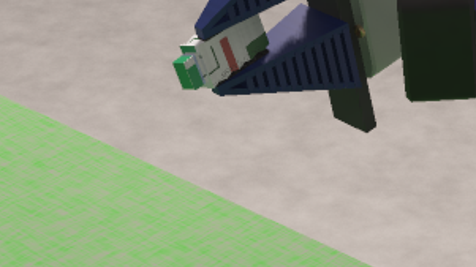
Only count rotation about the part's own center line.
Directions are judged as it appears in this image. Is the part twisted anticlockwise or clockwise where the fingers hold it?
anticlockwise
